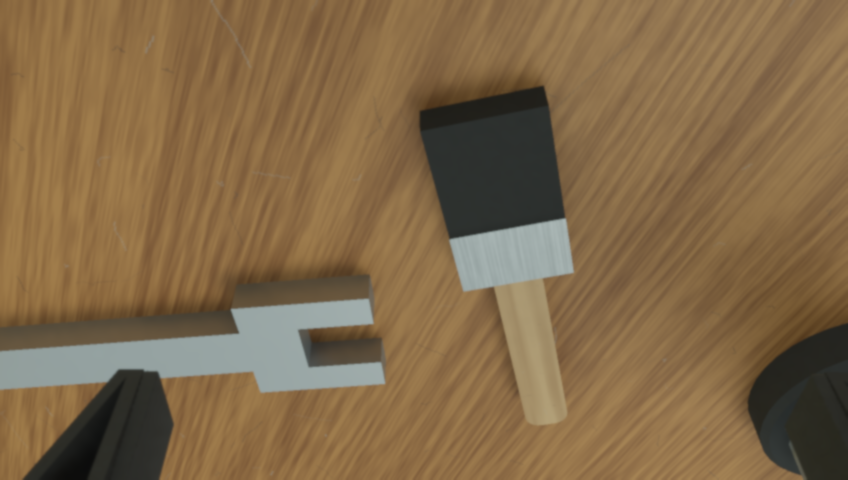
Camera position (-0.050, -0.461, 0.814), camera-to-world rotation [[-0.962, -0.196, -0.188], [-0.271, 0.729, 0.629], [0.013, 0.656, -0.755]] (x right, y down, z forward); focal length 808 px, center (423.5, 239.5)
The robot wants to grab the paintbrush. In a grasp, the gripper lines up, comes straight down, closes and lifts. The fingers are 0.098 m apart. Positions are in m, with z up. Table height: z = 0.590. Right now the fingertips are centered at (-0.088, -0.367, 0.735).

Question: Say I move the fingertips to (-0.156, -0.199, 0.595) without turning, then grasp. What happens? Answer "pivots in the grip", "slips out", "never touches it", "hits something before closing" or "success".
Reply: success

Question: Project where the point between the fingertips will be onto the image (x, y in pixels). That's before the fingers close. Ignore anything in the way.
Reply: (488, 396)

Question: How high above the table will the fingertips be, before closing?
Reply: 0.005 m
